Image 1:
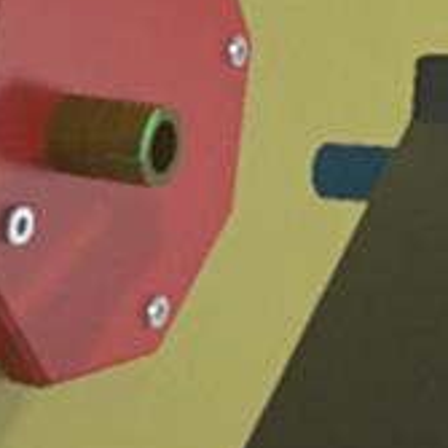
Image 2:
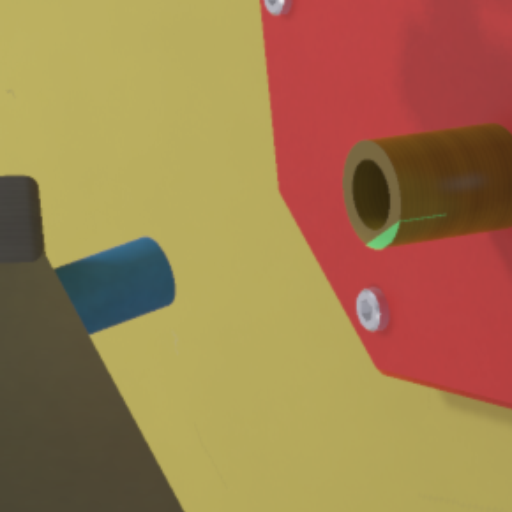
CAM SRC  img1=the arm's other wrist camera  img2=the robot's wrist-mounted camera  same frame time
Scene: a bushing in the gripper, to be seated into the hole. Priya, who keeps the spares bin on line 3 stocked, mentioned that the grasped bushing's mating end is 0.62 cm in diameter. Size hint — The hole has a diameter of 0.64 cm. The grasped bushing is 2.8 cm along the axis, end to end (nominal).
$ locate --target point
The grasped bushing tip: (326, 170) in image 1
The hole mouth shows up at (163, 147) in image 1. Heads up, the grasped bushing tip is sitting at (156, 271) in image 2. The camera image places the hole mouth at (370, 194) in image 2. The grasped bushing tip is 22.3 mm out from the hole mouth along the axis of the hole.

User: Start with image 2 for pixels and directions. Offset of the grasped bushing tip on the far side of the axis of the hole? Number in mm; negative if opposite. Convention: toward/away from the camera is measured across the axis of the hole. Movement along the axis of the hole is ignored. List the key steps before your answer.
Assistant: Image 2: tip at (156, 271), hole at (370, 194)
Image 1: tip at (326, 170), hole at (163, 147)
Let g be the gap along the axis, d the offset away from image 2's camera, and s the offset downward in image 2
s ≈ 3.8 mm
In image 2 it looks 18.2 mm out along the axis: 0.87 g + 0.49 d - 0.01 s = 18.2
In image 1 it looks 0.1 mm across the axis (down is positive): -0.83 d - 0.55 s = 0.1
Solving: g = 22.4 mm, d = -2.6 mm
Answer: -2.6
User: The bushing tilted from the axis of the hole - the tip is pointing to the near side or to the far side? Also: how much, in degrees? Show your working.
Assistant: If it were straight, the bushing would be seen about 68° from end-on
It's seen about 66° from end-on
Its back end leans 68 - 66 = 2° to the near side, so its tip points to the far side
Answer: 2° to the far side
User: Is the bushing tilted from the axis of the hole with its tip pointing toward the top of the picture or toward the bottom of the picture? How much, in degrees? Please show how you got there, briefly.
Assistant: Tip at (156, 271)
10 mm back along its center line: (51, 309)
If it were straight, that would be at (44, 288)
The difference has a component of 21.4 px toward the bottom of the picture
At about 12.13 px/mm, that's 21.4 / 12.13 = 1.8 mm
Its back end leans asin(1.8 / 10) = 10° that way, so its tip points toward the top of the picture
Answer: 10° up
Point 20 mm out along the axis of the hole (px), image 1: (322, 169)
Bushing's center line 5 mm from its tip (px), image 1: (366, 173)
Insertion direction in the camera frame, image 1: [-0.95, -0.11, 0.30]
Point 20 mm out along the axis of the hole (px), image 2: (163, 225)
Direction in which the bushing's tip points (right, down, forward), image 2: [0.90, -0.31, 0.30]
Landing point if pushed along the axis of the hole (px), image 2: (392, 234)
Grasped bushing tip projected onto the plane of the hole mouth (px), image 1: (143, 145)
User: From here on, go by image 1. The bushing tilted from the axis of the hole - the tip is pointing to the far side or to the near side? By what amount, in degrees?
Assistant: 10° to the far side
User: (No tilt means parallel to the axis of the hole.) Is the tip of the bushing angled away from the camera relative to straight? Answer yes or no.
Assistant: yes
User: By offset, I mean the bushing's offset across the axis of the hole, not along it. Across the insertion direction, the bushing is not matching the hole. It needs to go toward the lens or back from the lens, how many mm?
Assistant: Back from the lens, 4.6 mm.
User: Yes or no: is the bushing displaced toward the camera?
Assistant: Yes
